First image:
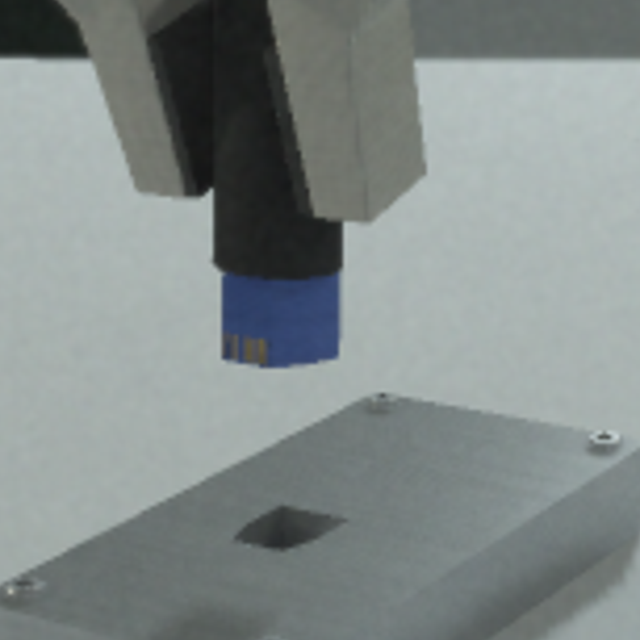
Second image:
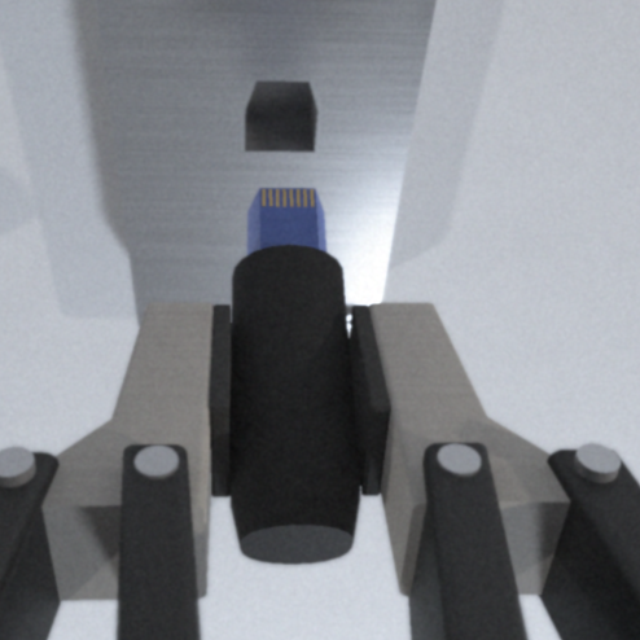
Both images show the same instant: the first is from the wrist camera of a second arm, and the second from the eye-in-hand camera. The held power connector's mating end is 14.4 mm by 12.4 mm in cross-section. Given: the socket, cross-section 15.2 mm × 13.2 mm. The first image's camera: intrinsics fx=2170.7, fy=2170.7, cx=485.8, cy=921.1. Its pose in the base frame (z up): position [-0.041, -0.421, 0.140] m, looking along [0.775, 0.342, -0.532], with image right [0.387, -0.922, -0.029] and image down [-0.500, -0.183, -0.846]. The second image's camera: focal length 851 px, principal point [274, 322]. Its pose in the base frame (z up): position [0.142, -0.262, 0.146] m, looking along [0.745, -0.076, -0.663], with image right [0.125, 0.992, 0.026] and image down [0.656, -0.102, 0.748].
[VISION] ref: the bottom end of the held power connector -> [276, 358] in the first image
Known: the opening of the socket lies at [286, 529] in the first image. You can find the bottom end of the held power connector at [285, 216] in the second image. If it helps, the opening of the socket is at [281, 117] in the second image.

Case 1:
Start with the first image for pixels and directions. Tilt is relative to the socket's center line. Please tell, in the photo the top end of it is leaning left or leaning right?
right
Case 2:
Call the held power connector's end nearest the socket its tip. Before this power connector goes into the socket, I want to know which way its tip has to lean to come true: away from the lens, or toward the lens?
Away from the lens
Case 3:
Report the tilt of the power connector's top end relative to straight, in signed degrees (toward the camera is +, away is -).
-7°
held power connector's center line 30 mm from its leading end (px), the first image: [279, 142]
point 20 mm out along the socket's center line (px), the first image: [275, 401]
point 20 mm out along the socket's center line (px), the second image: [285, 188]
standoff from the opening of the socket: 26.2 mm
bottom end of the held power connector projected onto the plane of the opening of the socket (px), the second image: [280, 121]
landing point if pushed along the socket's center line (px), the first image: [290, 527]
